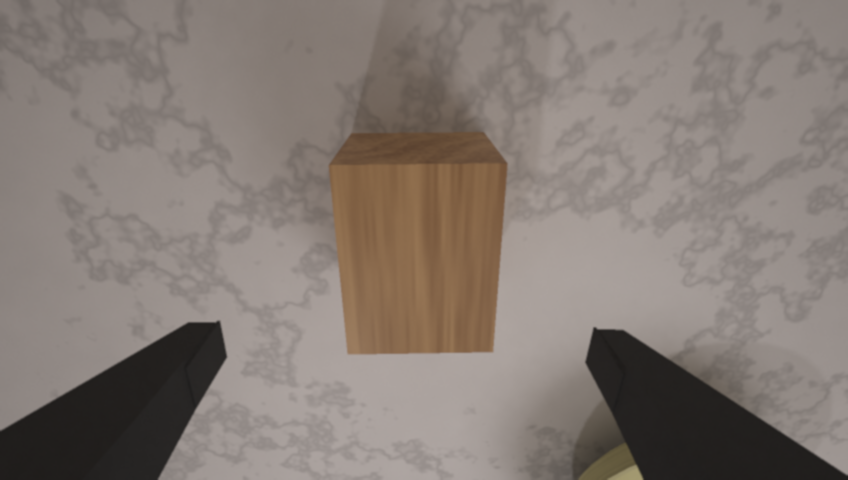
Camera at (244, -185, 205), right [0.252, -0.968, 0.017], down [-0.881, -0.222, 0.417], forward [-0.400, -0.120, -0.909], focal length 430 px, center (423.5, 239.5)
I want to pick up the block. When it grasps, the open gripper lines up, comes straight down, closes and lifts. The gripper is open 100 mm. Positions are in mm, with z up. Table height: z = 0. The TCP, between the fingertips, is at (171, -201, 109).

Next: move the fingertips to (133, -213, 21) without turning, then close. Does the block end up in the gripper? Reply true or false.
true

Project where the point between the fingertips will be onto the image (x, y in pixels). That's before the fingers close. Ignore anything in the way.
(416, 293)

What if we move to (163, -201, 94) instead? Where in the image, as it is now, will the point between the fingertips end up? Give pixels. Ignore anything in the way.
(403, 330)

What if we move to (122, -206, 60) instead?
(393, 360)
